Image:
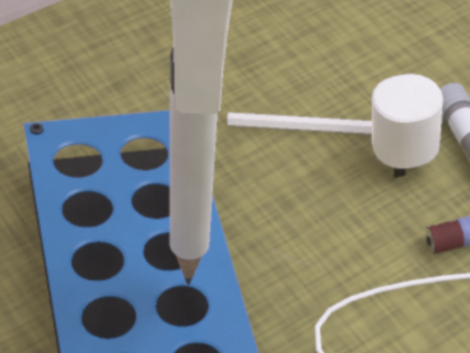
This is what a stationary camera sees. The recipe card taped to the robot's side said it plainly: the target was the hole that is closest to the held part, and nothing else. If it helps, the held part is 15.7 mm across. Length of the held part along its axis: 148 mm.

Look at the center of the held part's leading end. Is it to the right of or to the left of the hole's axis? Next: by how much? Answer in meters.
0.0024 m right
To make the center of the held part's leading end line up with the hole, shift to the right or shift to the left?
left
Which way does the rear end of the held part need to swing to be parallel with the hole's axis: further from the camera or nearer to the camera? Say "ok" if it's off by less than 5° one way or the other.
further
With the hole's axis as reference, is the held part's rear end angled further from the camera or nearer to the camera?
nearer
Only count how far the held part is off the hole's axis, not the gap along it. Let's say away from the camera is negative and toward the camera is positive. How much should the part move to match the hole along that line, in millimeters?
+3.9 mm
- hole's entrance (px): [182, 304]
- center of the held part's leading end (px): [188, 283]
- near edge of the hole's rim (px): [181, 325]
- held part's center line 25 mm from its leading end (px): [189, 254]
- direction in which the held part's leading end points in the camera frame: [-0.20, 0.49, 0.85]
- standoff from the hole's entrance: 0.0102 m
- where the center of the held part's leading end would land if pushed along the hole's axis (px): [187, 297]
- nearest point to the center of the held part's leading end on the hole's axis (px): [182, 290]
